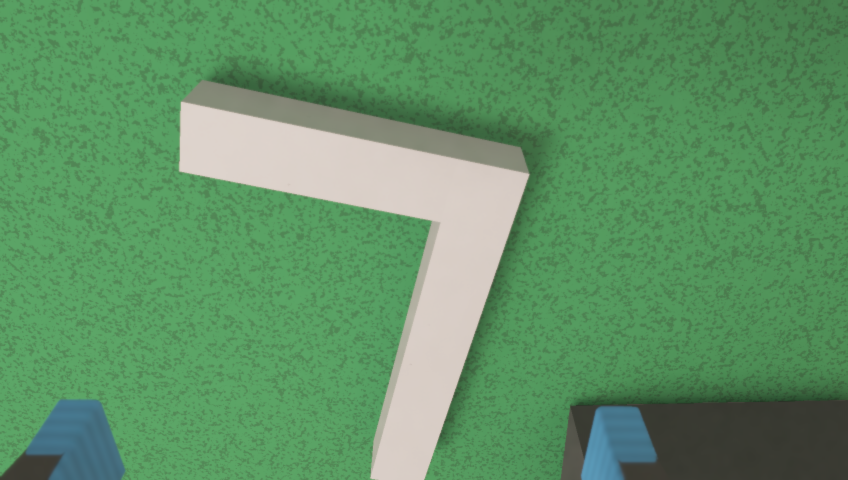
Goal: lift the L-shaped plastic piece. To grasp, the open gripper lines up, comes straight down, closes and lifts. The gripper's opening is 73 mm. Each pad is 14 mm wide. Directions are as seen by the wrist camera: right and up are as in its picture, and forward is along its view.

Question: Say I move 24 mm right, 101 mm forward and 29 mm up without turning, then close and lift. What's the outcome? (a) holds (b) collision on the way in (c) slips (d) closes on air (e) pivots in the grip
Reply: a

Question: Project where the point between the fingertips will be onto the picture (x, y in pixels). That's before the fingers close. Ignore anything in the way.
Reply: [465, 244]
